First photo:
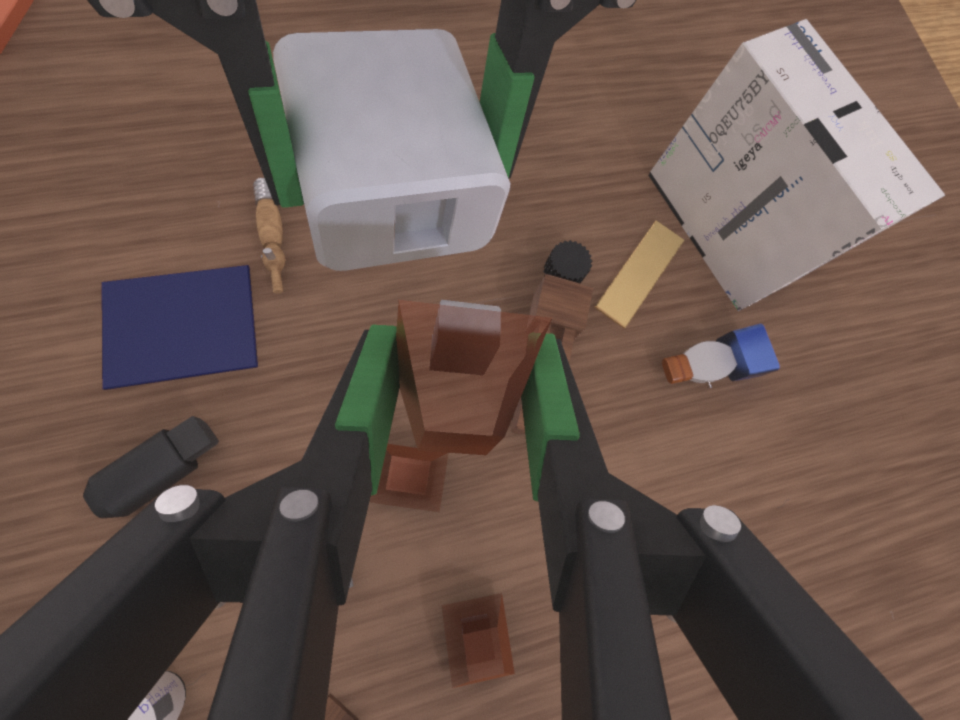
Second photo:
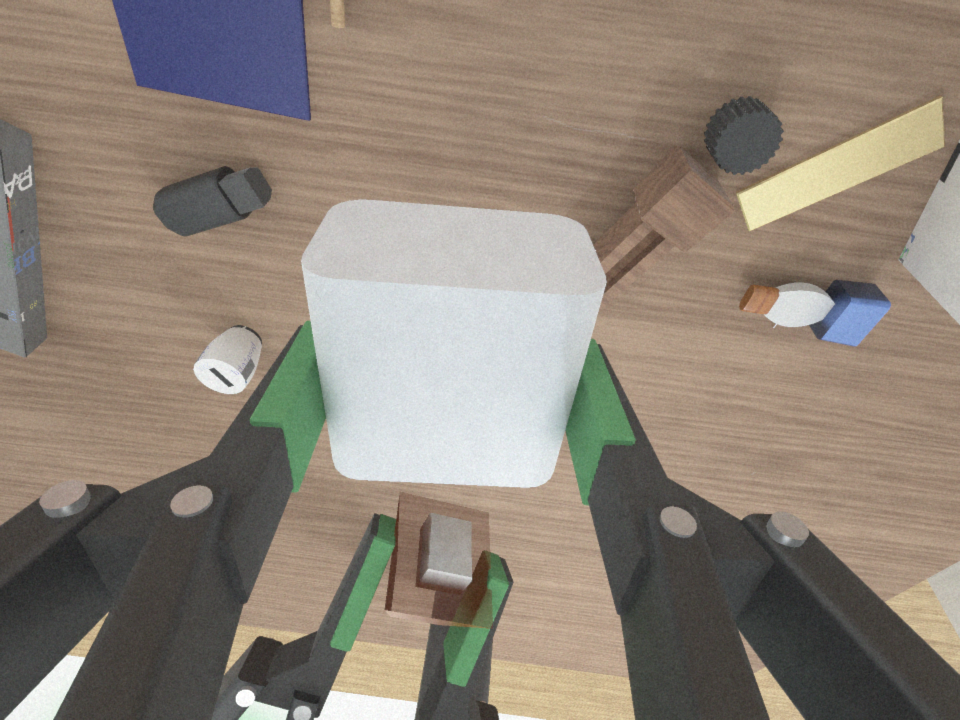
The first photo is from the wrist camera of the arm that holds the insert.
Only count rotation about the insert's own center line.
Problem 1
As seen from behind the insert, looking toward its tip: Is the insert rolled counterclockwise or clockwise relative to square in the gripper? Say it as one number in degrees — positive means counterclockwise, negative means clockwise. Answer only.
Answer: -8

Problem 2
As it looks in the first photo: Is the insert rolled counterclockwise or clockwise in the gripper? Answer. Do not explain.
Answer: Clockwise
